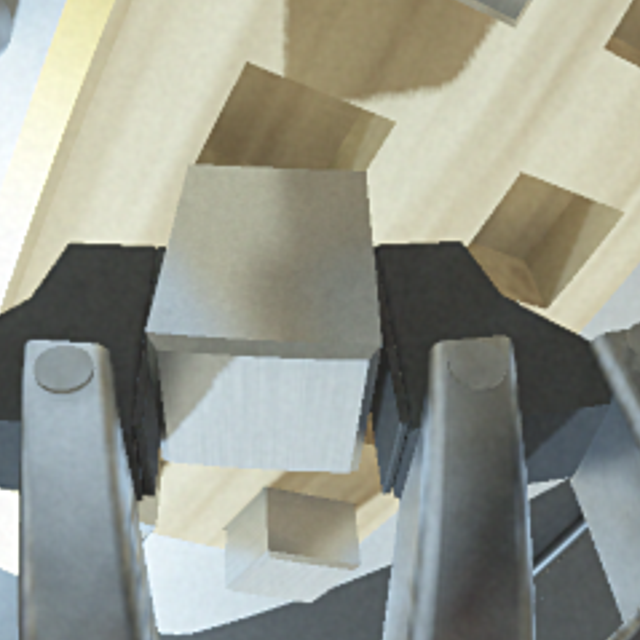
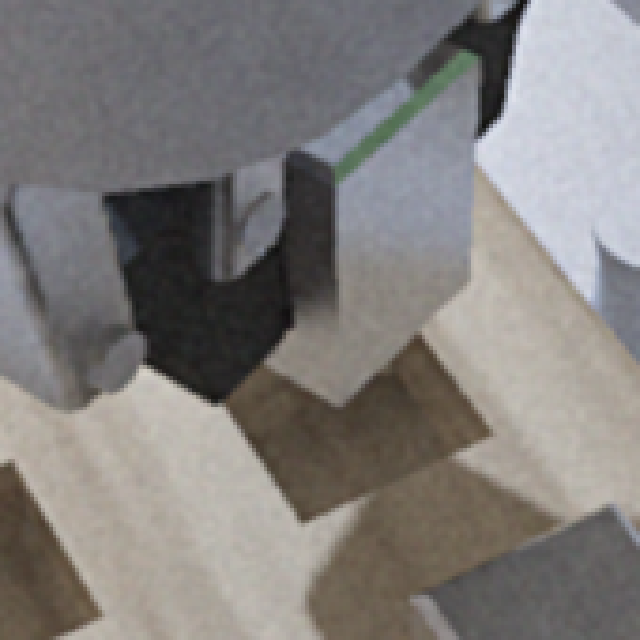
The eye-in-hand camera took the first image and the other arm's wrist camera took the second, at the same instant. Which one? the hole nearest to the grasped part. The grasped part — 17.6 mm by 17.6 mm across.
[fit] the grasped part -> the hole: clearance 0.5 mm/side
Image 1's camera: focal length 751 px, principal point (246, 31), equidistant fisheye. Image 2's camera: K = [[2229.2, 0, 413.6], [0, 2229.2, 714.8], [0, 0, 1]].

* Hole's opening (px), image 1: (286, 157)
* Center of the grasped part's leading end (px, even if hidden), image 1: (275, 231)
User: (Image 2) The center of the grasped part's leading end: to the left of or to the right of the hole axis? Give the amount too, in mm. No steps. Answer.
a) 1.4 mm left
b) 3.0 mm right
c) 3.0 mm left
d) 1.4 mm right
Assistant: a
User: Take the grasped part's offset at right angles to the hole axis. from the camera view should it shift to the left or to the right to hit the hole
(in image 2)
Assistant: to the right
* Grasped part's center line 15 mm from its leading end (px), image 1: (267, 334)
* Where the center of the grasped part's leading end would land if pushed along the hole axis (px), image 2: (328, 375)
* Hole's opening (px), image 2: (347, 404)
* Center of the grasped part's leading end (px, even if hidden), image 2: (321, 304)
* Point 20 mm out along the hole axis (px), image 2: (333, 242)
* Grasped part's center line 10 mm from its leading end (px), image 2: (318, 213)
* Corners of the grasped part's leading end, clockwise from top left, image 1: (199, 167), (355, 173), (344, 287), (204, 280)
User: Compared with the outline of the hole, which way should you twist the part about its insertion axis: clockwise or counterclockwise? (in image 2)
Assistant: Twist it clockwise.
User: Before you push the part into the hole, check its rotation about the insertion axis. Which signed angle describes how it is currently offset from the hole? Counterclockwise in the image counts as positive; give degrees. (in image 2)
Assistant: +24°
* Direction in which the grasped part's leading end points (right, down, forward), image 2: [-0.01, 0.57, 0.82]
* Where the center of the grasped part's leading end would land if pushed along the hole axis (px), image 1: (273, 181)
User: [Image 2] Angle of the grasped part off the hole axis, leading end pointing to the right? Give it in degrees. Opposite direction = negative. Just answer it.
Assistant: -3
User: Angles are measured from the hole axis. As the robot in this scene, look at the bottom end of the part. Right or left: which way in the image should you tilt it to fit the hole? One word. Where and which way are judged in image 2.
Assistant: right
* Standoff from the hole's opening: 9.2 mm
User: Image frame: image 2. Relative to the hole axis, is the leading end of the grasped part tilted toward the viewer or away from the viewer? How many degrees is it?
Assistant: 4° toward
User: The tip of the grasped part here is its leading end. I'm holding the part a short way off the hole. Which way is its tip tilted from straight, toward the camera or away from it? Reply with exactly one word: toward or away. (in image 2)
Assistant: toward
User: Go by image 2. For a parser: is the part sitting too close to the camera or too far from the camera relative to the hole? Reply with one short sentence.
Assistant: It is too far from the camera.
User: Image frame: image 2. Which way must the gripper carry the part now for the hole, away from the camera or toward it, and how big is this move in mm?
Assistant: Toward the camera, 3.3 mm.
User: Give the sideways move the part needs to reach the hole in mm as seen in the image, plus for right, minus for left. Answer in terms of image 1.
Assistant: +1.8 mm
